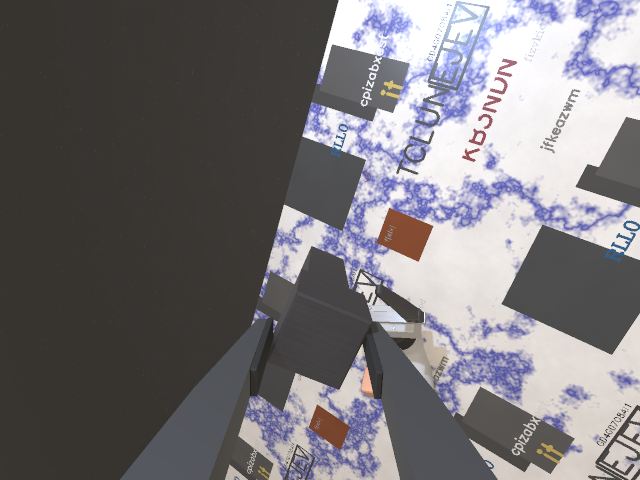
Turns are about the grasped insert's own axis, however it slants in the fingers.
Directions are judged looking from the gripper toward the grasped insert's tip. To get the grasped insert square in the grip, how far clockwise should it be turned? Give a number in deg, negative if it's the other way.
-22
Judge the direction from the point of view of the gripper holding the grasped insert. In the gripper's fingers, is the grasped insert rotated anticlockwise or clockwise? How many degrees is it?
Clockwise, 22°
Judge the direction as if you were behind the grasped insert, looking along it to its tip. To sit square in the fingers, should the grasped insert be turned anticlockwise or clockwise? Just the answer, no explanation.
Anticlockwise
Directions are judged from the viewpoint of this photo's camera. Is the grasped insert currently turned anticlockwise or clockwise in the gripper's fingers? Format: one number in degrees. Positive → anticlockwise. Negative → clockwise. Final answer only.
-22
